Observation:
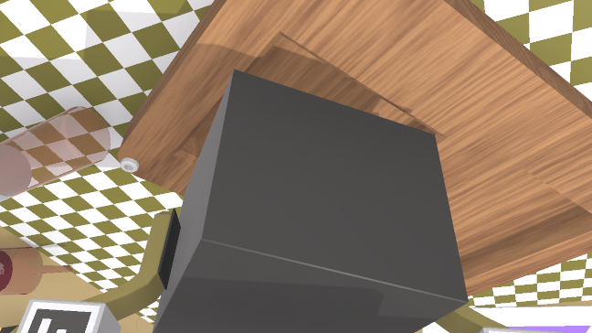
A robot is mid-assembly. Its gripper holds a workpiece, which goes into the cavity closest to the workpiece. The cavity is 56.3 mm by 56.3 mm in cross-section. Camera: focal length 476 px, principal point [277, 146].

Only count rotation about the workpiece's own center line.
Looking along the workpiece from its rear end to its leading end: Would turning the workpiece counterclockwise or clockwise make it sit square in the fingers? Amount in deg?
Counterclockwise, 21 degrees
